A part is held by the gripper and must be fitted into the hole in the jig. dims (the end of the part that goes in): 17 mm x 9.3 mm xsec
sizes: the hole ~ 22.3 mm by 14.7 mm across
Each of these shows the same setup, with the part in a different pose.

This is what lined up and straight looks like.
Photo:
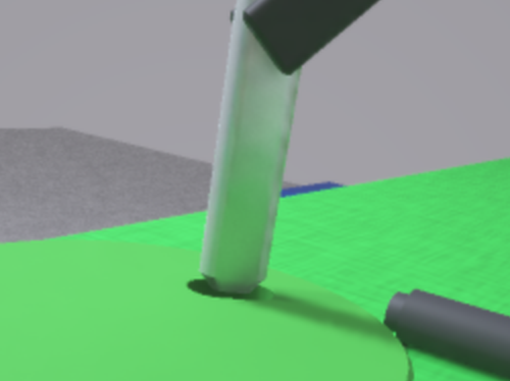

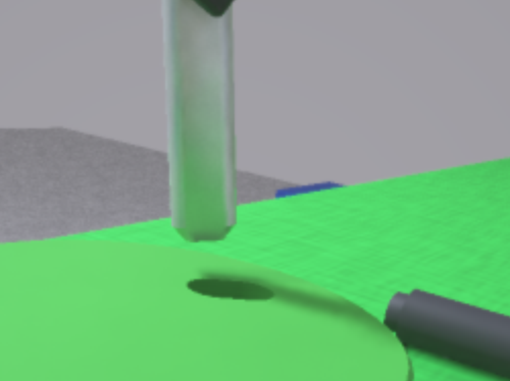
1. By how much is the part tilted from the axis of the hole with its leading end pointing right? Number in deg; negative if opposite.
+9.5
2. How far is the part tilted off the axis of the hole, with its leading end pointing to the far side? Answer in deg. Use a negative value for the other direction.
-3.5
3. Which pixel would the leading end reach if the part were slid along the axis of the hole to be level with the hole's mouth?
(200, 271)
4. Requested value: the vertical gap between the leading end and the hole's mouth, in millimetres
9

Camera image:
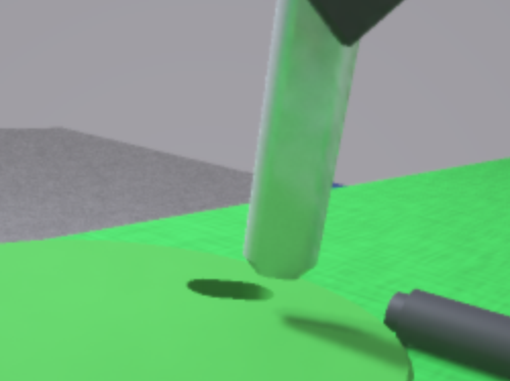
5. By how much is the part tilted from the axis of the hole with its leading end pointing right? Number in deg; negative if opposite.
+0.8
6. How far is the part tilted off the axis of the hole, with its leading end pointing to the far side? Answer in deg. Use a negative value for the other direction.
+10.6
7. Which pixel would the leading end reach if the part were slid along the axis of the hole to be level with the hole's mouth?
(270, 312)
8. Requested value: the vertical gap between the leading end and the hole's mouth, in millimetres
10

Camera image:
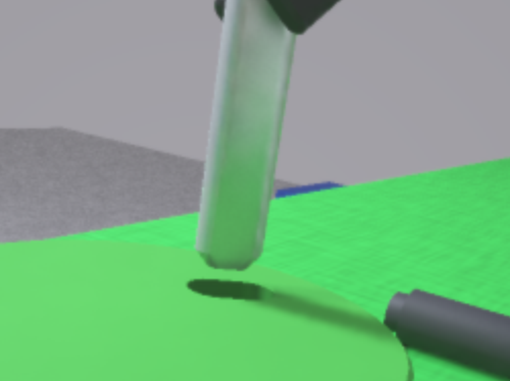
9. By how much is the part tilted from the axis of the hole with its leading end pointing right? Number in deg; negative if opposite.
+0.4
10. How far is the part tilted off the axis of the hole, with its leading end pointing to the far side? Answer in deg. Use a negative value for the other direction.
-0.3
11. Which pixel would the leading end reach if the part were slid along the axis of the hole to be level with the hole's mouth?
(223, 286)
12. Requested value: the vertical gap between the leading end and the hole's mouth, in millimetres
5

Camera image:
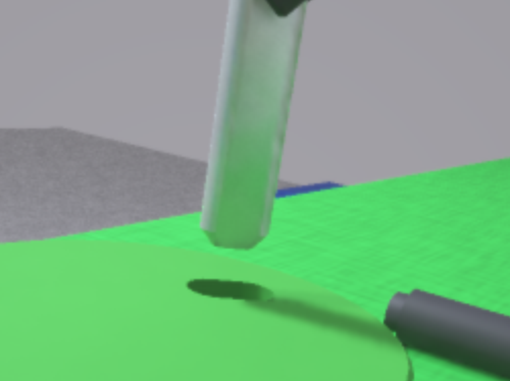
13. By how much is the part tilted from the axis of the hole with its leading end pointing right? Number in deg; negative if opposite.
0.0
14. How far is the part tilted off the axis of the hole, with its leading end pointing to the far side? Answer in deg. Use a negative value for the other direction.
-0.1
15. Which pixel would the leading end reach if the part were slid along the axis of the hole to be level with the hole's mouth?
(225, 290)
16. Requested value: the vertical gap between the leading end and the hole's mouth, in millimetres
11

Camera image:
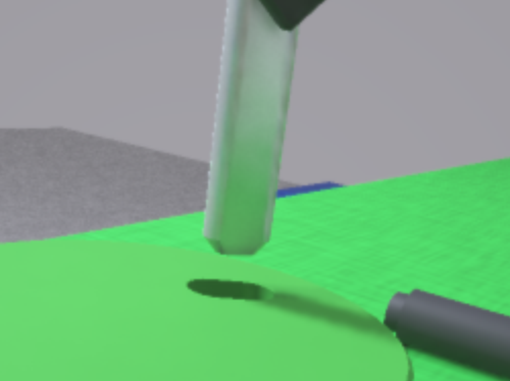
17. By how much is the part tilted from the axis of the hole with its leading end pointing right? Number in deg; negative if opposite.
+1.6
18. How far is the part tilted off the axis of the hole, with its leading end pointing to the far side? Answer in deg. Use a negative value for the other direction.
-0.7
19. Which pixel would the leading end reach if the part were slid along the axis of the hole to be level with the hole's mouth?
(229, 286)
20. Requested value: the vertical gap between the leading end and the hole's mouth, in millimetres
9

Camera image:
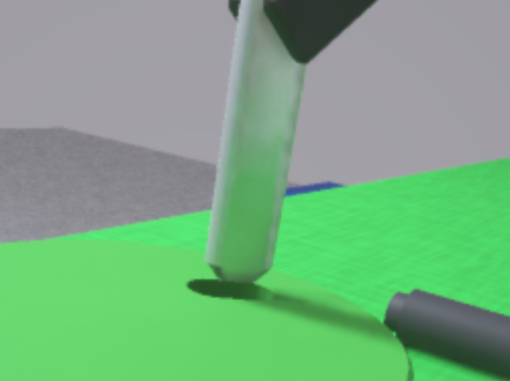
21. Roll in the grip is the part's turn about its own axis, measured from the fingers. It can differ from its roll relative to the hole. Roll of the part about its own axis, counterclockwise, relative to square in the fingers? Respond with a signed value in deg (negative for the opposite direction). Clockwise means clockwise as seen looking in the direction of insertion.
-15.3
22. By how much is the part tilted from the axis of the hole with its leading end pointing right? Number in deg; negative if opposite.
0.0
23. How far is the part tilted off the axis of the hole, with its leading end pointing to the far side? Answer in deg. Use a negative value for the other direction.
+0.1
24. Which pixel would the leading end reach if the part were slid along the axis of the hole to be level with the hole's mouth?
(234, 289)
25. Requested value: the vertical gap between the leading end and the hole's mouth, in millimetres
3

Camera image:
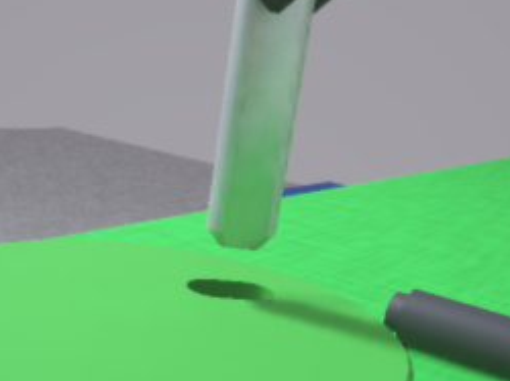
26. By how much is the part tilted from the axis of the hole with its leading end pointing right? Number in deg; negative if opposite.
0.0
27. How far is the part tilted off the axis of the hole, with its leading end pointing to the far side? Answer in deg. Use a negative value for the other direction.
-0.2
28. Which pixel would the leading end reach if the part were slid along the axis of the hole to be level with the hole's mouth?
(231, 292)
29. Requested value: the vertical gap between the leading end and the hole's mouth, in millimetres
12
